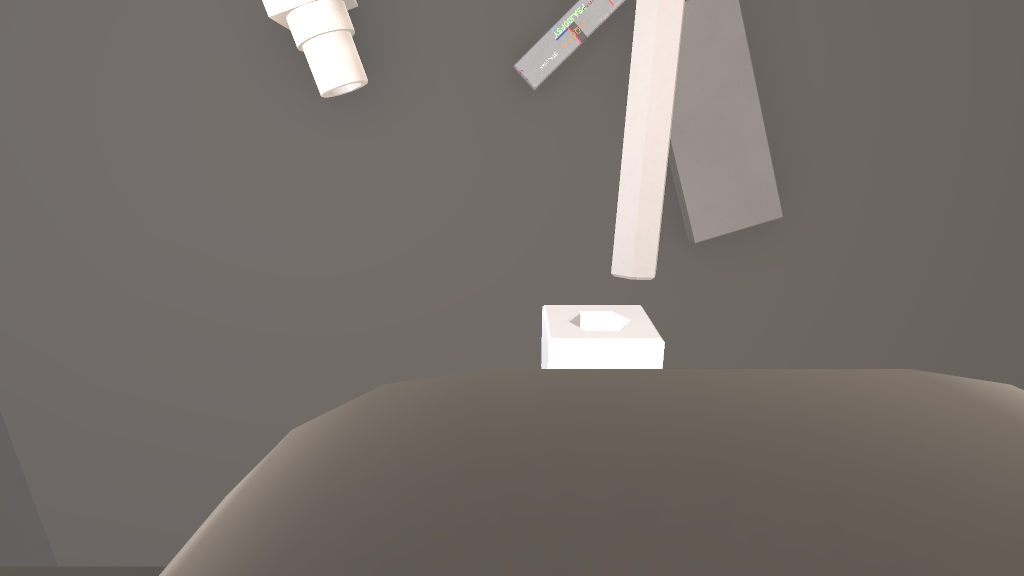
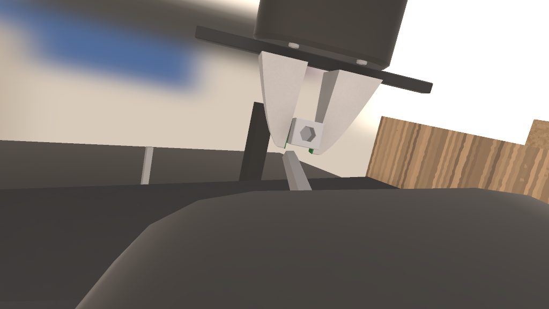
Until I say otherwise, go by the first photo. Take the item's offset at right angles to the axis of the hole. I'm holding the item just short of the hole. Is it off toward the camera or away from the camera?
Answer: It's off away from the camera.
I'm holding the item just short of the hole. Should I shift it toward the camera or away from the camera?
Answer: I should shift it toward the camera.
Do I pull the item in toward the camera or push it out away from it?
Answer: Pull it in toward the camera, 14.0 mm.
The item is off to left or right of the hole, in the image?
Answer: Right
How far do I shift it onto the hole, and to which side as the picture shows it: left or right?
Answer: 4.6 mm to the left
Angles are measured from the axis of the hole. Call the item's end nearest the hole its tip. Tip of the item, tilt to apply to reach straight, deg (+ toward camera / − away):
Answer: -8°
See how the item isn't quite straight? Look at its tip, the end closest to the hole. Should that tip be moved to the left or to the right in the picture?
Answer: Right
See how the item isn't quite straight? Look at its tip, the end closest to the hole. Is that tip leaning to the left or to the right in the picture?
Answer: Left
